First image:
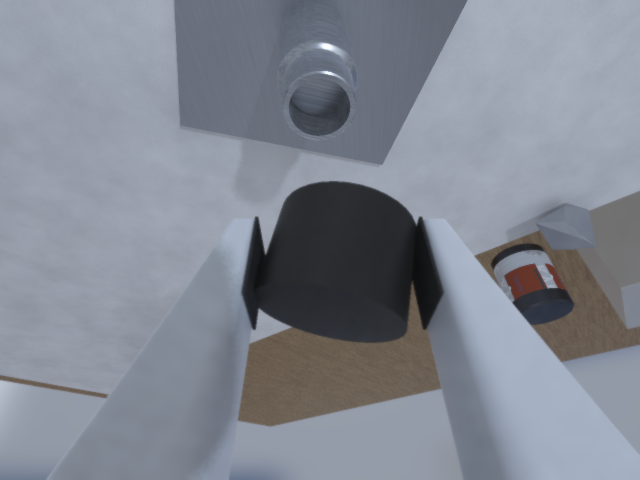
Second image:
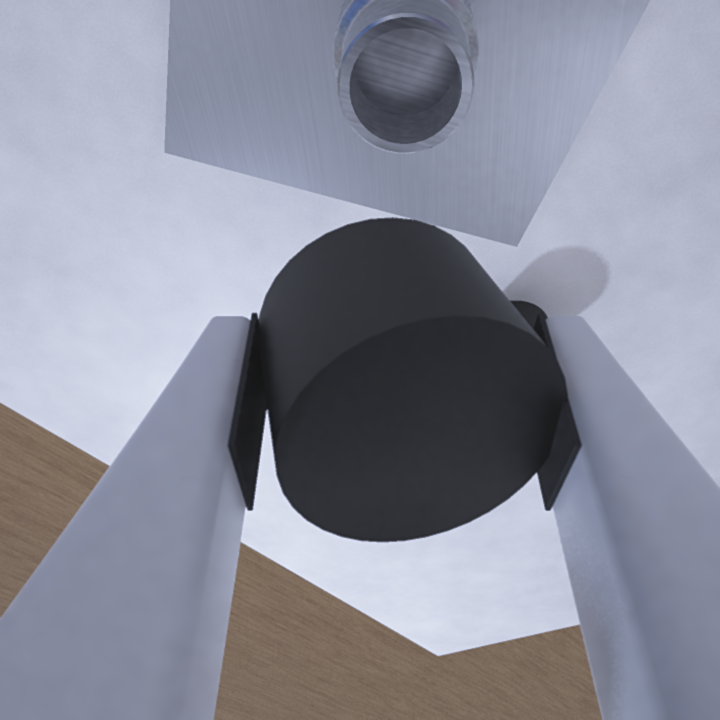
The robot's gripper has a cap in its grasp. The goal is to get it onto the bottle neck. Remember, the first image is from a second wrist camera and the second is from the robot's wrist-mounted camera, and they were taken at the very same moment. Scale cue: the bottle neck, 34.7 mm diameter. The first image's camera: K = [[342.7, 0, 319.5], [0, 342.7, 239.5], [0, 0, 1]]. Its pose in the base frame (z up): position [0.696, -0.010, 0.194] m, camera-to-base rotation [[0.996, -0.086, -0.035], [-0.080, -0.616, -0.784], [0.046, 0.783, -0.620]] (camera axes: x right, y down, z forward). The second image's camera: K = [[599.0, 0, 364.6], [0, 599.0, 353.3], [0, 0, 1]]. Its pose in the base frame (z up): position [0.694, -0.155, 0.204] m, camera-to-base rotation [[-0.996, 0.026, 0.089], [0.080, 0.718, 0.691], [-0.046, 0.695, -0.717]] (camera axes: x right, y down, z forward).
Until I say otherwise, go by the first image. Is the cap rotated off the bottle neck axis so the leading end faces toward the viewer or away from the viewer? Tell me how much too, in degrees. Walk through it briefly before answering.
If it were straight, the cap would be seen about 50° from end-on
It's seen about 57° from end-on
Its tail end leans 57 - 50 = 7° away from the viewer, so its leading end points toward the viewer
Final answer: toward, 7 deg

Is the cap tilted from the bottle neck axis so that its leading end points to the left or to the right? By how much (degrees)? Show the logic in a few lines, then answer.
Leading end at (347, 225)
20 mm back along its center line: (333, 287)
If it were straight, that would be at (354, 283)
The difference has a component of 20.9 px to the left
At about 3.8 px/mm, that's 20.9 / 3.8 = 5.5 mm
Its tail end leans asin(5.5 / 20) = 16° that way, so its leading end points to the right
Final answer: right, 16 deg

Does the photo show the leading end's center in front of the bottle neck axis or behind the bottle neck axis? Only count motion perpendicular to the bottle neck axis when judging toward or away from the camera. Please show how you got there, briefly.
The first image: leading end at (347, 225), bottle neck at (319, 109)
The second image: leading end at (376, 327), bottle neck at (405, 89)
Let g be the gap along the axis, d the offset away from the first image's camera, and s the offset to the right in the first image
s ≈ 5.7 mm
In the first image it looks 32.8 mm out along the axis: 0.51 g + 0.86 d - 0.03 s = 32.8
In the second image it looks 36.7 mm out along the axis: 0.35 g - 0.94 d + 0.05 s = 36.7
Solving: g = 79.8 mm, d = -9.0 mm
Final answer: in front
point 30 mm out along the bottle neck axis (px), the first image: (322, 149)
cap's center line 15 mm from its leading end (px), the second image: (399, 382)
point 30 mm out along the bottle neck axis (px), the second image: (405, 142)
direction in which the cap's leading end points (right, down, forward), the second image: [-0.22, -0.58, 0.79]
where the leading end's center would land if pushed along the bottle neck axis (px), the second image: (386, 127)
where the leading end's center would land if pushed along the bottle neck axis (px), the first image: (330, 88)
